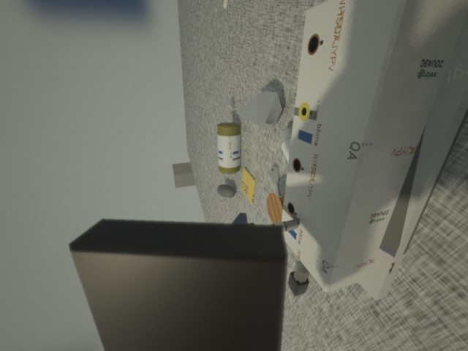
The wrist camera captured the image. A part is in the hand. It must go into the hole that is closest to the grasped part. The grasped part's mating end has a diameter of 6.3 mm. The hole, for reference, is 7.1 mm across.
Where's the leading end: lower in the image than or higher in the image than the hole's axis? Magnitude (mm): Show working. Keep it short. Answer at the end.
Leading end at (296, 224), hole at (290, 208)
Gap along the axis ≈ 1.1 mm
Pushed straight in, it lands at (298, 223)
Its miss has a component of 16.1 px toward the bottom of the picture
Scale that way ≈ 1.52 px/mm
Offset = 16.1 / 1.52 = 10.6 mm
So: Lower, 10.6 mm
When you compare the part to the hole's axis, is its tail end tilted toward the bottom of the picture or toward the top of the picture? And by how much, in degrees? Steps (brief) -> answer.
Leading end at (296, 224)
10 mm back along its center line: (283, 226)
If it were straight, that would be at (283, 226)
The difference has a component of 0.3 px toward the top of the picture
At about 1.6 px/mm, that's 0.3 / 1.6 = 0.2 mm
Its tail end leans asin(0.2 / 10) = 1° that way, so its leading end points toward the bottom of the picture
So: Up, 1°
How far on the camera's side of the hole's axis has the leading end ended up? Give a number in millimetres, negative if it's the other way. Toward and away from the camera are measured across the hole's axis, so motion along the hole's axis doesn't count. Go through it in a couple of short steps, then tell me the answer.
Leading end at (296, 224), hole at (290, 208)
Gap along the axis ≈ 1.1 mm
Pushed straight in, it lands at (298, 223)
Its miss has a component of 3.1 px nearer to the camera
Scale that way ≈ 0.76 px/mm
Offset = 3.1 / 0.76 = 4.1 mm
So: 4.1
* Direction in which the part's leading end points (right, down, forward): [0.96, -0.11, 0.27]
